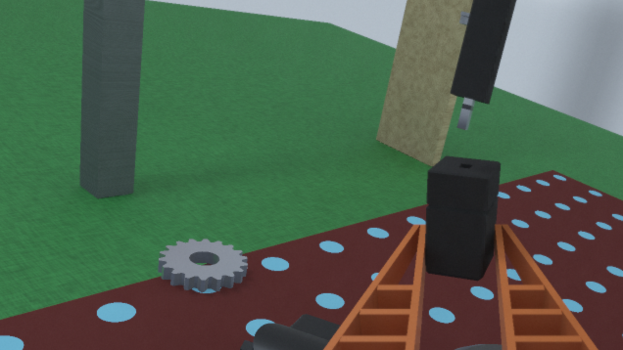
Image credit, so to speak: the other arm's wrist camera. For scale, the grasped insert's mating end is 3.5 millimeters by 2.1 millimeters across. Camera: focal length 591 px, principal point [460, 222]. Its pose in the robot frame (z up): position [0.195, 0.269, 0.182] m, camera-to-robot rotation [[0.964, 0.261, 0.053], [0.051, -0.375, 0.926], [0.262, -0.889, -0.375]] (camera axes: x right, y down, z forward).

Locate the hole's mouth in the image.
[465, 165]
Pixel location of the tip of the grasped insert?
[462, 129]
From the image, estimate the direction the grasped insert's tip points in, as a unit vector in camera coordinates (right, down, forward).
[-0.25, 0.95, 0.18]
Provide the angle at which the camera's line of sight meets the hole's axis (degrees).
76 degrees
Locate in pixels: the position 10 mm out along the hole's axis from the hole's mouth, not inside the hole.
[468, 123]
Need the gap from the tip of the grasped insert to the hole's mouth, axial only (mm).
8.8 mm
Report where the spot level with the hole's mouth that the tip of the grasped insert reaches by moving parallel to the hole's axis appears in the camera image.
[460, 165]
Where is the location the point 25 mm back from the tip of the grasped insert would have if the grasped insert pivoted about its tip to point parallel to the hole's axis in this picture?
[468, 15]
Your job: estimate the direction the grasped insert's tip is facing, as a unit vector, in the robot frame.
[0.02, -0.21, -0.98]
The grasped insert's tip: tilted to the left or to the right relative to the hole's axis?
left
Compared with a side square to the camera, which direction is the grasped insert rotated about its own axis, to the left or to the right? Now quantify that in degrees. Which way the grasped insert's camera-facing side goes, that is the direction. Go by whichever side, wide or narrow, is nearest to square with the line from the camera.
Hard to tell from this view: probably between 31 degrees left and 1 degree right. I'd look again from closer, or from another side.
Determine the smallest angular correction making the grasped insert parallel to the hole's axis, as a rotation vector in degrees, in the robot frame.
[9, -11, 3]
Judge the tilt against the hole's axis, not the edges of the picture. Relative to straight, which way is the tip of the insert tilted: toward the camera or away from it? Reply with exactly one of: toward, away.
toward
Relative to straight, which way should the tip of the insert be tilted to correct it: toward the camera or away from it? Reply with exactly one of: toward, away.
away
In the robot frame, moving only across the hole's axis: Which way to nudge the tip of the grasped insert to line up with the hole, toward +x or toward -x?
+x
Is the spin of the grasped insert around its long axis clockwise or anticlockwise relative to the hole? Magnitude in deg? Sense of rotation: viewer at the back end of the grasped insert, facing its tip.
Hard to tell from this view: probably between 3 degrees clockwise and 28 degrees anticlockwise. A closer look or another angle would help.
